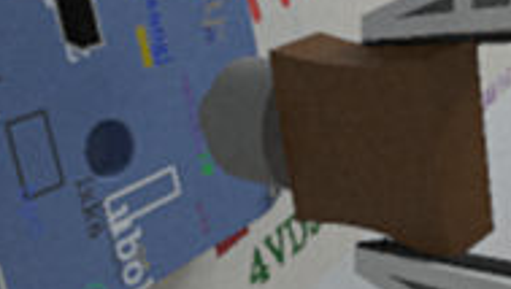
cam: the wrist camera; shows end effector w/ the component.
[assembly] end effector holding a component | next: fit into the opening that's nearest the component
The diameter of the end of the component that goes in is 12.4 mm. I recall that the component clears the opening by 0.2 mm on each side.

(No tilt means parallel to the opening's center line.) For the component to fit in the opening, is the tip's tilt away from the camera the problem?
Yes

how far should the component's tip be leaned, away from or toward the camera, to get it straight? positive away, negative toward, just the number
-4°

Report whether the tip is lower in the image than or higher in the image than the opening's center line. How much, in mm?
higher, 9.3 mm

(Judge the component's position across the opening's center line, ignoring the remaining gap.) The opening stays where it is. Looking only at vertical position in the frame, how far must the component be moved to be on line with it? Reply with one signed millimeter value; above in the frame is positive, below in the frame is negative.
-9.3 mm

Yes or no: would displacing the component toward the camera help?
Yes

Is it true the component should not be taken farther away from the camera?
Yes

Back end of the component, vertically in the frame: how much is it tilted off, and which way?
4°, down

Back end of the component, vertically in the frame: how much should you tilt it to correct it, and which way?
4°, up

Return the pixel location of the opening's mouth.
[110, 149]

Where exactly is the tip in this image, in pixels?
[220, 113]

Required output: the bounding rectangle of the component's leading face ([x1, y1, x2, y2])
[198, 85, 241, 142]

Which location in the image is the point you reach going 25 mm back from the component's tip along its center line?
[310, 127]

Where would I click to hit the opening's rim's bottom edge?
[107, 178]

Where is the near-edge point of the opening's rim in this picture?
[86, 148]

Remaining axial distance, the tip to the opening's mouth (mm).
28.1 mm

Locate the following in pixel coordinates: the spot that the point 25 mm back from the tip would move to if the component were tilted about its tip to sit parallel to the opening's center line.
[317, 117]
